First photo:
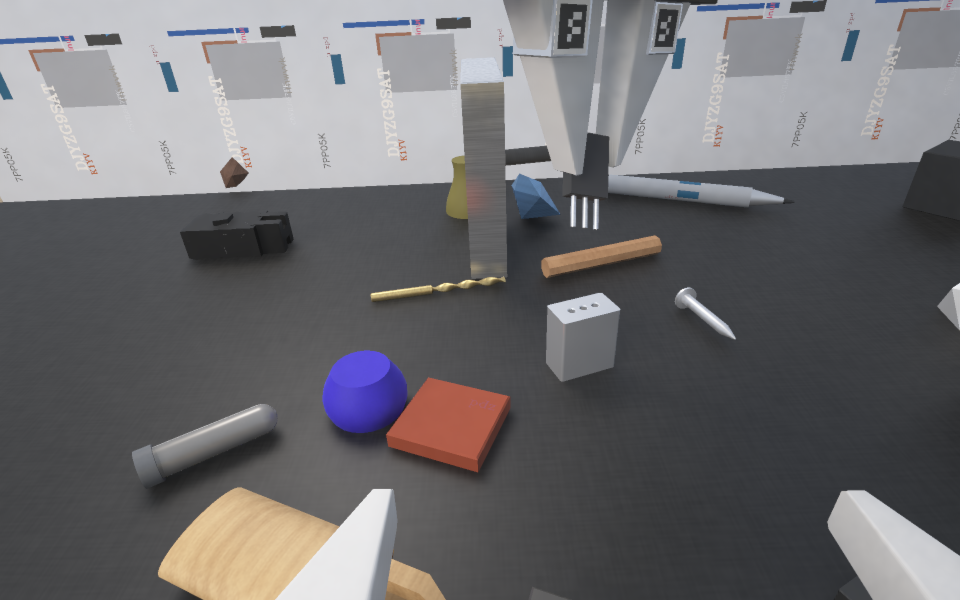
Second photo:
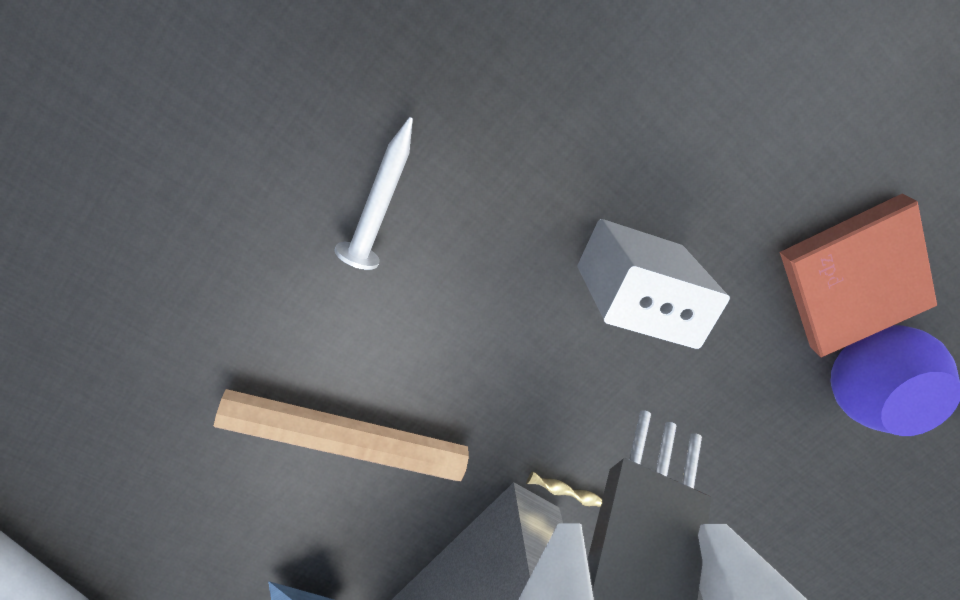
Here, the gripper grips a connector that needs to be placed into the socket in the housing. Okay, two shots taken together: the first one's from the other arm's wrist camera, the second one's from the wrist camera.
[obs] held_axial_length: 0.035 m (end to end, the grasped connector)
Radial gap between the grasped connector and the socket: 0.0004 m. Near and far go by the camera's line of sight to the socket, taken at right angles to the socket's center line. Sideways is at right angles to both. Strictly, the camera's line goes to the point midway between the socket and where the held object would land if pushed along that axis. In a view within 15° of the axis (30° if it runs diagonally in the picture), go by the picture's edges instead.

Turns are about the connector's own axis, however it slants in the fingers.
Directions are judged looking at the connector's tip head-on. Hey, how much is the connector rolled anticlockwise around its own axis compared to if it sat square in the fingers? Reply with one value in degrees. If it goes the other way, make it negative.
14.8

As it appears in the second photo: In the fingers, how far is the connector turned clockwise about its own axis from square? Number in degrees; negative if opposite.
14.8

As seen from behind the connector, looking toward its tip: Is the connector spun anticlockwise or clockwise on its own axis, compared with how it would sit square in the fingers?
clockwise
